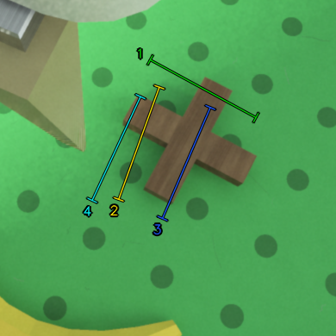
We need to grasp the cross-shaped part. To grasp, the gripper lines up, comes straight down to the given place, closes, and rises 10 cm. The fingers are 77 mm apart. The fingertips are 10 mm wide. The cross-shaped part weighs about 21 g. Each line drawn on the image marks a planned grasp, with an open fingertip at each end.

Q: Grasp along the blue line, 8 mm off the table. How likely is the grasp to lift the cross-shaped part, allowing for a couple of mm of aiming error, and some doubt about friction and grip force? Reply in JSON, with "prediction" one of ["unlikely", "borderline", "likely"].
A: {"prediction": "unlikely"}
